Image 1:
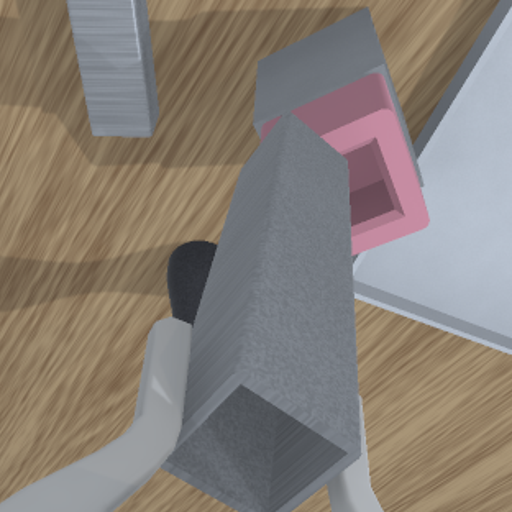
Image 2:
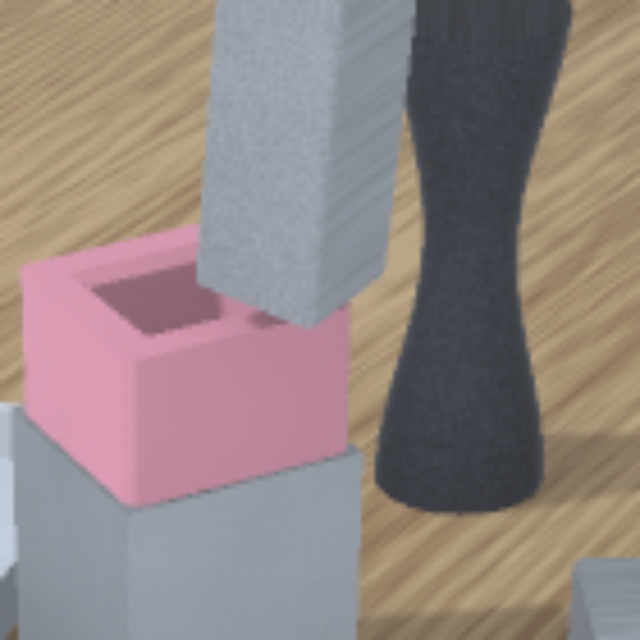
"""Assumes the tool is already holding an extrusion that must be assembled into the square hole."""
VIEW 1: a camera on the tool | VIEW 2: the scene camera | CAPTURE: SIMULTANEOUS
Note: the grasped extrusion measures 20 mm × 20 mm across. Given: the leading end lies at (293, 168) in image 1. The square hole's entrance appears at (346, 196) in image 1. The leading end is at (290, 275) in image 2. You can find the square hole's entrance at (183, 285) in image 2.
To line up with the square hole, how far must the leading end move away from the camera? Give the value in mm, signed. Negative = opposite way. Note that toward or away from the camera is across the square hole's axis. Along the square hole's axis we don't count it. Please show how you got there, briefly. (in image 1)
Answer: Image 1: leading end at (293, 168), square hole at (346, 196)
Image 2: leading end at (290, 275), square hole at (183, 285)
Let g be the gap along the axis, d the offset away from image 1's camera, and s the offset to the right in image 1
s ≈ -13.1 mm
In image 1 it looks -8.9 mm out along the axis: 0.5 g + 0.87 d + 0.06 s = -8.9
In image 2 it looks 1.0 mm out along the axis: 0.91 g + 0.41 d - 0.07 s = 1.0
Solving: g = 5.8 mm, d = -12.7 mm
Final answer: 12.7
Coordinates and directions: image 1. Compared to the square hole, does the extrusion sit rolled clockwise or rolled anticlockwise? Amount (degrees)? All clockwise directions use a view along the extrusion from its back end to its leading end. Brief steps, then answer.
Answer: Across its leading end, its midline runs from (261, 142) to (324, 192)
Matched to the square hole, that would run from (276, 130) to (309, 203)
So it's rolled about 27° anticlockwise
Final answer: 27° anticlockwise
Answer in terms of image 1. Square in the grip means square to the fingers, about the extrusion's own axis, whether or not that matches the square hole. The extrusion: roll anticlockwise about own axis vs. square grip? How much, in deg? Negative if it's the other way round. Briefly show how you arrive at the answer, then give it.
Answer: Across its leading end, its midline runs from (261, 142) to (324, 192)
Square in the fingers, that would run from (258, 147) to (327, 188)
So it's rolled about 9° clockwise
Final answer: -9
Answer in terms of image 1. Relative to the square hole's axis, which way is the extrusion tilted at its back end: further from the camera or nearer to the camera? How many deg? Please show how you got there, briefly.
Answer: Leading end at (293, 168)
50 mm back along its center line: (281, 262)
If it were straight, that would be at (295, 290)
The difference has a component of 27.9 px nearer to the camera
At about 4.26 px/mm, that's 27.9 / 4.26 = 6.5 mm
Its back end leans asin(6.5 / 50) = 7° that way, so its leading end points further from the camera
Final answer: 7° nearer
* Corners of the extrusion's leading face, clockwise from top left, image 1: (287, 108), (350, 162), (299, 221), (237, 173)
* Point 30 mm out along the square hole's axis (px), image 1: (355, 261)
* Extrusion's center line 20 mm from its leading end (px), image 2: (302, 147)
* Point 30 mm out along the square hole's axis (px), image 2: (183, 84)
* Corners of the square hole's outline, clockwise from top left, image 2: (87, 274), (213, 244), (281, 296), (152, 328)
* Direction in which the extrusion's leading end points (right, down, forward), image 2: [-0.01, 0.71, 0.70]
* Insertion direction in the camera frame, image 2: [0.05, 0.79, 0.61]
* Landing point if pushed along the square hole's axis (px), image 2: (289, 314)
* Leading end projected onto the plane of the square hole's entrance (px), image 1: (293, 156)
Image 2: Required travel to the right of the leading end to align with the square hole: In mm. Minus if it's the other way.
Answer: -15.2
